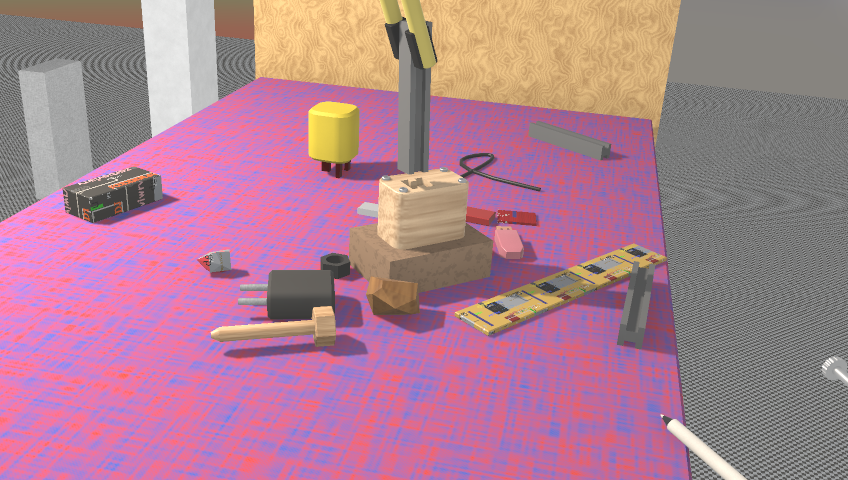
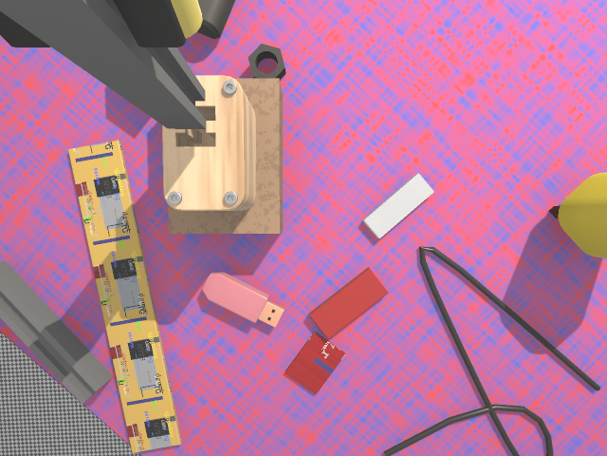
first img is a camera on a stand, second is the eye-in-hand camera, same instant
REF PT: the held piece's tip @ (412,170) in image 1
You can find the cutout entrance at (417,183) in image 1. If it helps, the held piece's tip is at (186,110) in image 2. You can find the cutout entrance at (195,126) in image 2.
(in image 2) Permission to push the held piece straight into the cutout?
Not yet. Swing the held piece's tail end 4° left, pivoting on its tip. Move the held piece 0.4 cm toward the bottom of the picture. Then push it straight in.
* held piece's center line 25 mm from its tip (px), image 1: (413,133)
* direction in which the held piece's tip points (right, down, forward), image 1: [-0.02, 0.93, 0.36]
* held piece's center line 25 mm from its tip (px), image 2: (167,90)
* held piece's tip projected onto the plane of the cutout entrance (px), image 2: (194,116)
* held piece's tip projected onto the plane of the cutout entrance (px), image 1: (412,184)

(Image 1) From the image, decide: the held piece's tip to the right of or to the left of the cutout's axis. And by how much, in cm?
0.3 cm left

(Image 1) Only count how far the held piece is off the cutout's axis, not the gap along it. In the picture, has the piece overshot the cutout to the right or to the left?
It has overshot to the left.

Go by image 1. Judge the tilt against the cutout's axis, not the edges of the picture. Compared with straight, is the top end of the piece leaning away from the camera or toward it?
Away
